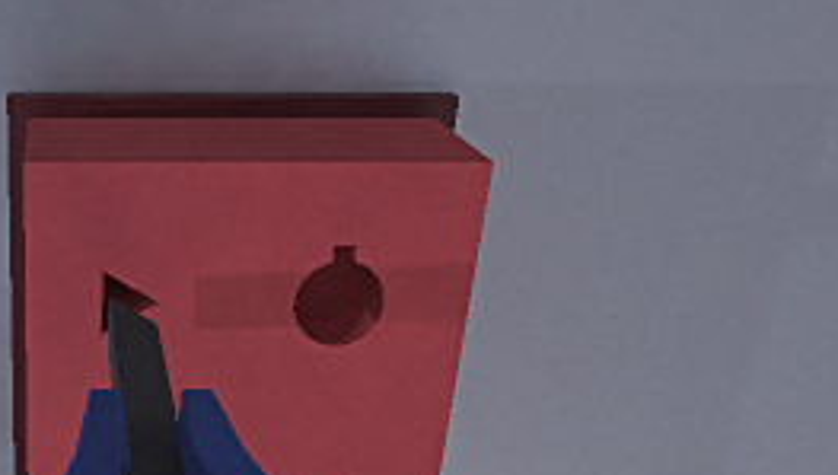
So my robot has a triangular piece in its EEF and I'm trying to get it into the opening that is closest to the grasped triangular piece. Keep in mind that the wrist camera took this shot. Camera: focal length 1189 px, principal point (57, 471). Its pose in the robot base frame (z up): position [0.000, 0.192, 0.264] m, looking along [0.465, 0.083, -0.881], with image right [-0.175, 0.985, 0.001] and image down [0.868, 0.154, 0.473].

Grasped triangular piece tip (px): (124, 324)
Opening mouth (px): (121, 304)
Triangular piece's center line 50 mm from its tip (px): (144, 465)
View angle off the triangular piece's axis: 21 degrees
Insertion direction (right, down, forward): [0.00, -0.47, 0.88]
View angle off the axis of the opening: 20 degrees
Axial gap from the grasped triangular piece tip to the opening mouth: 8 mm
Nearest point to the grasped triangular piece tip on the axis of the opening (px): (124, 321)
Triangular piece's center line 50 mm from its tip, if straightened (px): (144, 465)
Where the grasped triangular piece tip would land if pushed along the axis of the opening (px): (122, 306)

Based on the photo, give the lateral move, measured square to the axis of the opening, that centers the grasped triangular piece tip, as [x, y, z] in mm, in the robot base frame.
[-0.5, -0.2, 0.0]

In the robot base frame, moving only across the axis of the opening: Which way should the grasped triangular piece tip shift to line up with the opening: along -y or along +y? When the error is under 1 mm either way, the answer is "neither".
neither

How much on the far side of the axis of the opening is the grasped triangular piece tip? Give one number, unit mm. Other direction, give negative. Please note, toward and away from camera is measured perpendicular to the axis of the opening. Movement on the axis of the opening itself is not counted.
1

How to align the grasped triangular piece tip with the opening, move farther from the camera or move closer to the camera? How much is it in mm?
Closer, 1 mm

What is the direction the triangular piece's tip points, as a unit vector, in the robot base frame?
[0.00, 0.00, -1.00]
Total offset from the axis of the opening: 1 mm
